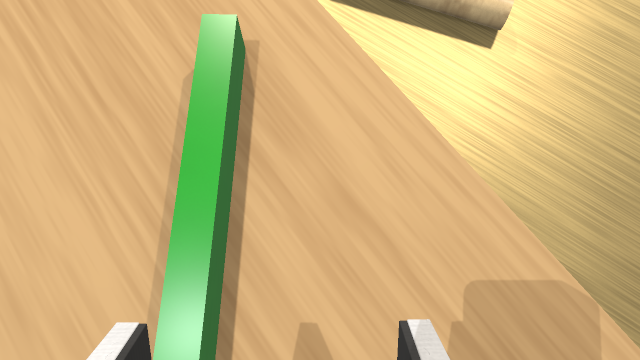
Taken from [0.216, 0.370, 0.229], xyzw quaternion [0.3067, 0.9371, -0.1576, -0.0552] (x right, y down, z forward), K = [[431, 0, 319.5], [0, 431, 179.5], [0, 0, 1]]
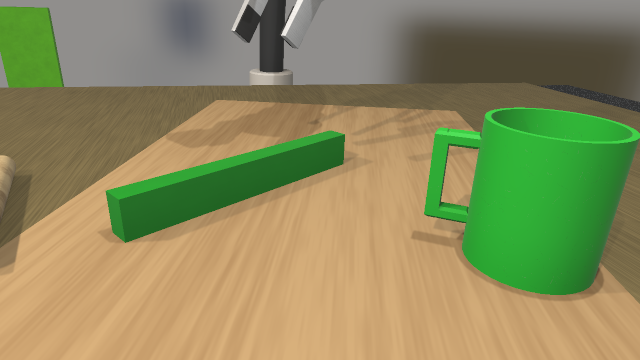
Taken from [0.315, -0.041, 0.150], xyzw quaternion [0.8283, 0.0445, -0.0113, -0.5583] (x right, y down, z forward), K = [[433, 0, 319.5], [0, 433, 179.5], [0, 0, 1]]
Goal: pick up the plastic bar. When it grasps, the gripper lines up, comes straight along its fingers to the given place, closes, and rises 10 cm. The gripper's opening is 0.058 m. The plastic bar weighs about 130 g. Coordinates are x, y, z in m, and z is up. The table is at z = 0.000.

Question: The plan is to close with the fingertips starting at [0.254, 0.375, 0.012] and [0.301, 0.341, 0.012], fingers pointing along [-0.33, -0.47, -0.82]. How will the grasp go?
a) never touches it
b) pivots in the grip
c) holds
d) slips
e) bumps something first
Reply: c
